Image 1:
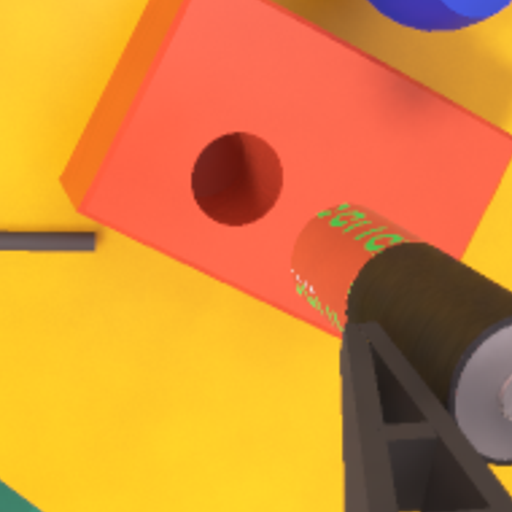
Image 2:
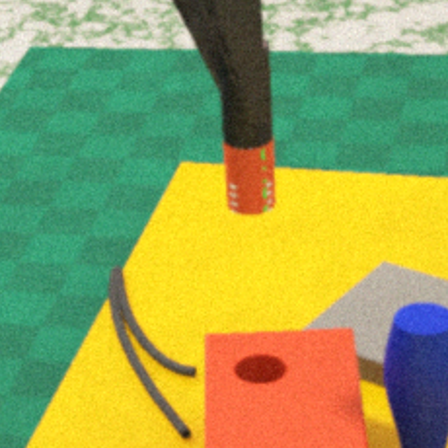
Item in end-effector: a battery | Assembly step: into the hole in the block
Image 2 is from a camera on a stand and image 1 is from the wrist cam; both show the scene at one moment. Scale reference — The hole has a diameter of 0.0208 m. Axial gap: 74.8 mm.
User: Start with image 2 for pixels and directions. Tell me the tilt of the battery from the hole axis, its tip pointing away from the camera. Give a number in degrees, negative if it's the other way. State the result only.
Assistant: 0

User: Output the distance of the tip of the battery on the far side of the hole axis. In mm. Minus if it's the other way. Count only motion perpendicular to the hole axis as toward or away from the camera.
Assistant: -0.2
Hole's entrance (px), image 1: (237, 179)
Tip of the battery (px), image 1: (344, 259)
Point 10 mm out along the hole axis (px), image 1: (248, 187)
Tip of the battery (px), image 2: (251, 204)
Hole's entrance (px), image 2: (260, 369)
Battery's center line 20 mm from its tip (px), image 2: (249, 156)
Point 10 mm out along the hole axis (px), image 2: (259, 348)
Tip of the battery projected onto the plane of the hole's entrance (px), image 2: (259, 369)
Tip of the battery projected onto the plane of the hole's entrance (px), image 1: (237, 181)
